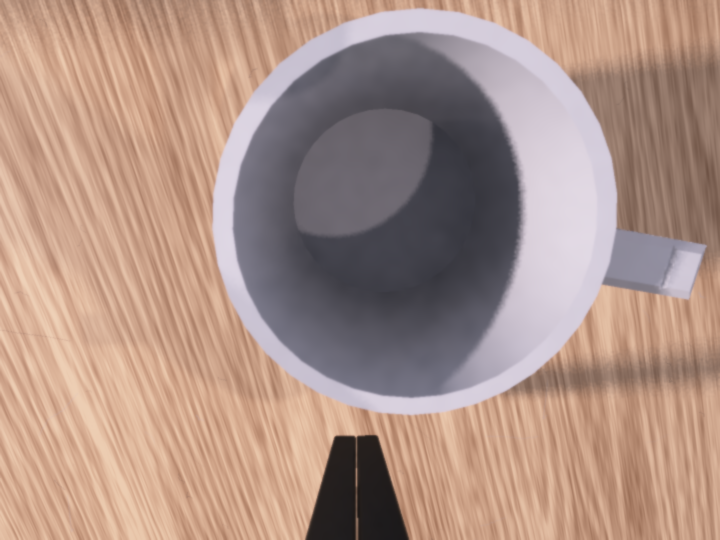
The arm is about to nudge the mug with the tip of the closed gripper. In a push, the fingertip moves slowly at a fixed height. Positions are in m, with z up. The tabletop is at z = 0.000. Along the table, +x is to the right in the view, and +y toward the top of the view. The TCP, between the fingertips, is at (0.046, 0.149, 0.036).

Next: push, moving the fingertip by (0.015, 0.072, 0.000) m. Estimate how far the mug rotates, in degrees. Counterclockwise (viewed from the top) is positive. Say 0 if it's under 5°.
0
